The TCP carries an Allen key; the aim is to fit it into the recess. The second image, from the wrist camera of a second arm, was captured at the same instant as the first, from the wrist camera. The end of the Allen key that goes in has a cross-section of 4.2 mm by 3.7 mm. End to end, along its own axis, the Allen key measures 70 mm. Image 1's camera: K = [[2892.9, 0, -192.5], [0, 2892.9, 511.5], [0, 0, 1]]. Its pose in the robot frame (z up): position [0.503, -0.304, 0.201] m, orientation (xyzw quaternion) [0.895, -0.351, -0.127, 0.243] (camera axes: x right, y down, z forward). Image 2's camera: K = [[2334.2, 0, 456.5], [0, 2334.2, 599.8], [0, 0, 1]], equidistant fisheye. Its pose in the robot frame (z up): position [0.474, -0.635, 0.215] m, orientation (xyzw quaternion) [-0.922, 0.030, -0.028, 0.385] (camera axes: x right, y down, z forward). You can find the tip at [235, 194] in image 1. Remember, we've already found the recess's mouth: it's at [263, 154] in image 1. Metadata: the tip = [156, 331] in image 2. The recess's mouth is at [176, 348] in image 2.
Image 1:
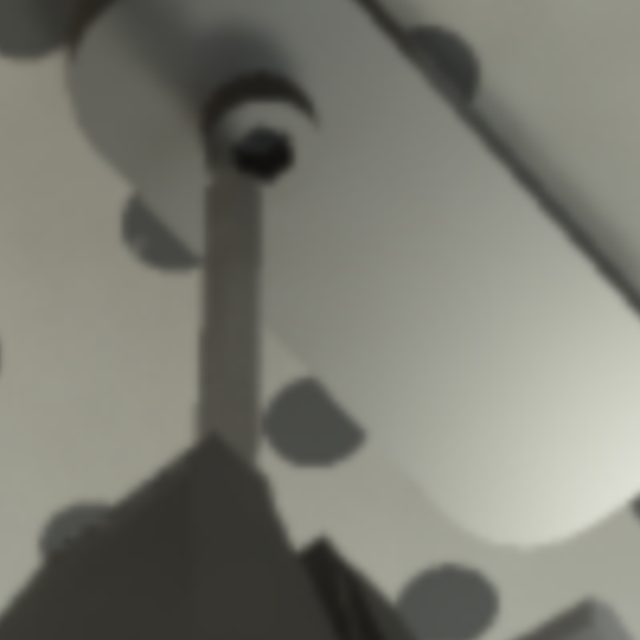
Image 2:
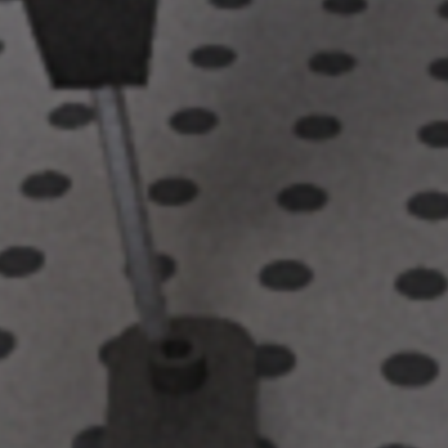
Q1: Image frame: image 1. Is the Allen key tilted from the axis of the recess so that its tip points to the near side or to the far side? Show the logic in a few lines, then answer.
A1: If it were straight, the Allen key would be seen about 26° from end-on
It's seen about 30° from end-on
Its back end leans 30 - 26 = 4° to the far side, so its tip points to the near side
=> Near side

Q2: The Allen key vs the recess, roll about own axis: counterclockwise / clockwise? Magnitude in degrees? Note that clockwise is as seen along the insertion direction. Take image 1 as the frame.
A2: Hard to tell from this view: somewhere between 6° clockwise and 22° counterclockwise. I'd look again from closer, or from another side.

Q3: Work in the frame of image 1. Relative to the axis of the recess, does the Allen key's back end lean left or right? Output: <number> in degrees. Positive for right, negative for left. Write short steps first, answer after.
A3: Tip at [235, 194]
20 mm back along its center line: [230, 349]
If it were straight, that would be at [257, 329]
The difference has a component of 29.4 px left
At about 15.86 px/mm, that's 29.4 / 15.86 = 1.9 mm
Its back end leans asin(1.9 / 20) = 5° that way, so its tip points right
=> -5
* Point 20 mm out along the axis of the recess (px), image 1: [287, 285]
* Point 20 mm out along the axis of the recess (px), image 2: [169, 231]
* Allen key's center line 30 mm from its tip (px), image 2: [119, 152]
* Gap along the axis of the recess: 2.9 mm
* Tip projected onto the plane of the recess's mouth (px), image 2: [157, 348]
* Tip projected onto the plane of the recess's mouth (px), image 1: [232, 176]

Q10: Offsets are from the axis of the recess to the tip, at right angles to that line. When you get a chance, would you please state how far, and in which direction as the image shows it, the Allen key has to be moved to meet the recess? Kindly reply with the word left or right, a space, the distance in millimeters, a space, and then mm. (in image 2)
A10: right 2.6 mm
